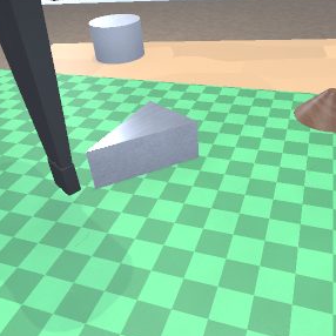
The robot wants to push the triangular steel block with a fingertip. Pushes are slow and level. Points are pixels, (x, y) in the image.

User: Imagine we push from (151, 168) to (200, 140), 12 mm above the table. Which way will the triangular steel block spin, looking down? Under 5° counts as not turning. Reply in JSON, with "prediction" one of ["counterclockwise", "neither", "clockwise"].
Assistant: {"prediction": "counterclockwise"}
